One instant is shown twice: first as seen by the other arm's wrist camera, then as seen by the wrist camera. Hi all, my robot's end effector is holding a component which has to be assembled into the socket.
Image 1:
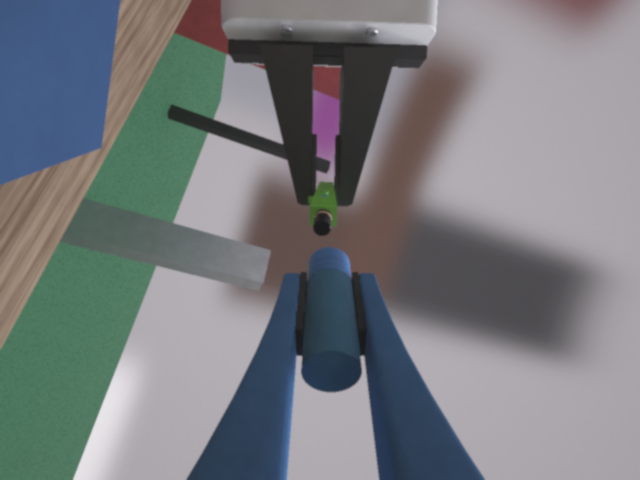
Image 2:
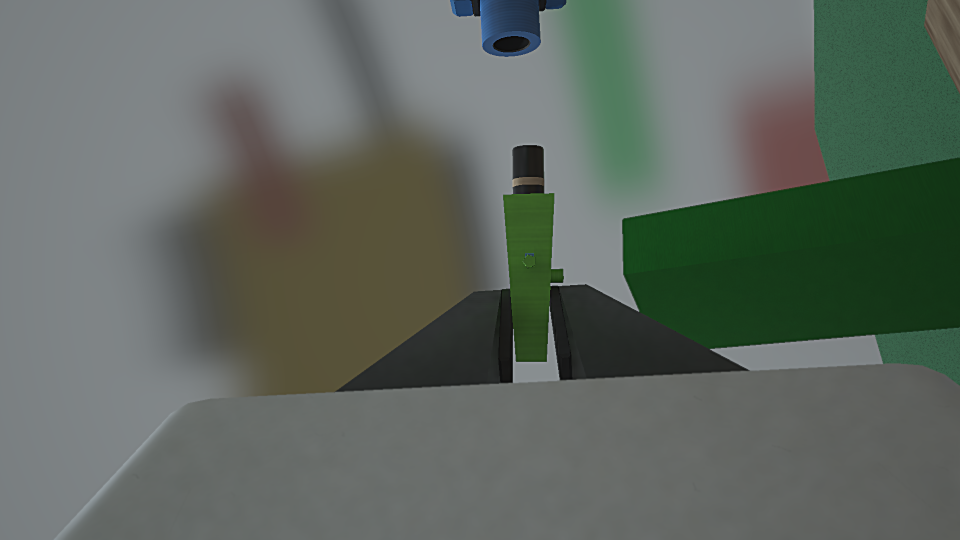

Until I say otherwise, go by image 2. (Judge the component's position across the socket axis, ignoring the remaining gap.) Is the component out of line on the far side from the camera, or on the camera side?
On the camera side, 0.7 mm.

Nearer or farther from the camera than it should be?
nearer

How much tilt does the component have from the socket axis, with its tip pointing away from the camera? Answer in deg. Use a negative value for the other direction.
-1

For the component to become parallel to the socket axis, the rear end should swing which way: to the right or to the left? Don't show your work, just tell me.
Right

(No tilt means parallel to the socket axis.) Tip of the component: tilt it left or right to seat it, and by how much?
Left by 2°

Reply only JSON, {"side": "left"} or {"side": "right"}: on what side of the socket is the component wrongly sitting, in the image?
{"side": "right"}

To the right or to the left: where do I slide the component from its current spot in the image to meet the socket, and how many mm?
To the left, 2.3 mm

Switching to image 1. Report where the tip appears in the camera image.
(322, 228)

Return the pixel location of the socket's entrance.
(328, 264)

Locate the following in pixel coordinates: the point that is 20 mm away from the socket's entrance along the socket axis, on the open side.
(328, 235)

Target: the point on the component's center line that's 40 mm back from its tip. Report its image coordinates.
(325, 191)

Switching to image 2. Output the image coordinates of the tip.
(527, 148)

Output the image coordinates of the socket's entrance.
(511, 44)

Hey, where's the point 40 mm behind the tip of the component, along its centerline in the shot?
(530, 330)

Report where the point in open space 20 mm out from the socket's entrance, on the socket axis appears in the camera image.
(516, 132)

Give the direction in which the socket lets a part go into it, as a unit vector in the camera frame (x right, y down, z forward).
[-0.05, -1.00, 0.05]

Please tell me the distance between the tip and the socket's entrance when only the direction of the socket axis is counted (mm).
24.0 mm

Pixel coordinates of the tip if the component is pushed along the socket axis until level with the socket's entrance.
(521, 42)

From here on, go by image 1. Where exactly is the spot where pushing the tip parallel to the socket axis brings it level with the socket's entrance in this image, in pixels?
(321, 262)

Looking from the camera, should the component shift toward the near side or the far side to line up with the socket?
Far side

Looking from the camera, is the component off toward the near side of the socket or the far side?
Near side
